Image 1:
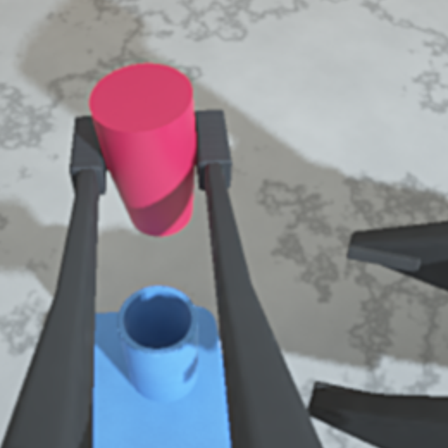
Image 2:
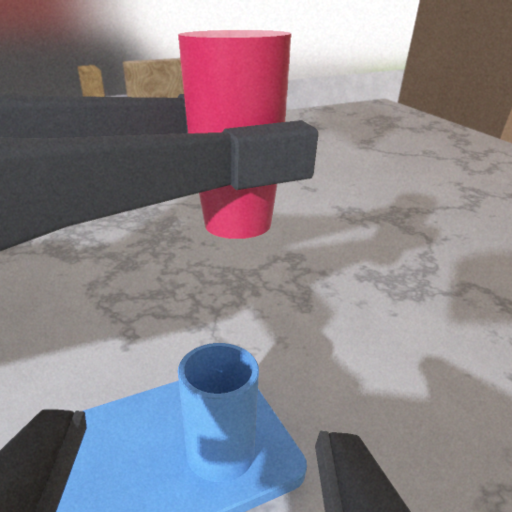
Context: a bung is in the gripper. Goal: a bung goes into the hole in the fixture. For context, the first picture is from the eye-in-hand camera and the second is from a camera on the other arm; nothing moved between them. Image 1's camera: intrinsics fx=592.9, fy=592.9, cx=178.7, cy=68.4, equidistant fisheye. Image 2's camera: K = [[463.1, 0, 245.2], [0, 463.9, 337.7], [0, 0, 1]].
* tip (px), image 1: (160, 211)
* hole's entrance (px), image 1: (157, 319)
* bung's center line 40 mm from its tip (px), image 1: (141, 101)
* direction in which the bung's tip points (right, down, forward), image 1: [0.09, 0.78, 0.62]
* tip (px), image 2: (238, 224)
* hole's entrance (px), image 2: (218, 368)
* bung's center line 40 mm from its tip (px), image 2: (234, 44)
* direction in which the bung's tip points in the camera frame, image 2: [0.01, 0.80, 0.60]
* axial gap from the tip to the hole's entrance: 53.4 mm
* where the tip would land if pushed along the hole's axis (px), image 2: (236, 371)
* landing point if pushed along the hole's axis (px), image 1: (168, 306)

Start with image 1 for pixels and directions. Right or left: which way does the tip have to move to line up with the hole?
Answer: left

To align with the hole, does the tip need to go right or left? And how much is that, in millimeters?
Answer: left, 4.0 mm

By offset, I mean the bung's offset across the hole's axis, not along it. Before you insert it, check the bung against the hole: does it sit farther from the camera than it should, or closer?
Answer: Farther

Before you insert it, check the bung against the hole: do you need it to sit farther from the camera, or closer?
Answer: Closer

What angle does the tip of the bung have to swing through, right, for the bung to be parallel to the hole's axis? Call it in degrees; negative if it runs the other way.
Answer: -4

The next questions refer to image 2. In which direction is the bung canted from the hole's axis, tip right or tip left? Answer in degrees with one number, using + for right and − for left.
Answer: 1
